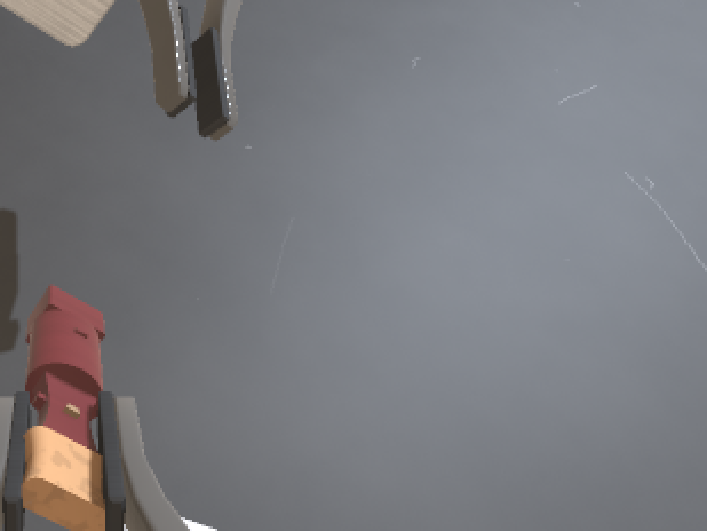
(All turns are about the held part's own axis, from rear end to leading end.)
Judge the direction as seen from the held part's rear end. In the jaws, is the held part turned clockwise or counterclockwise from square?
Clockwise
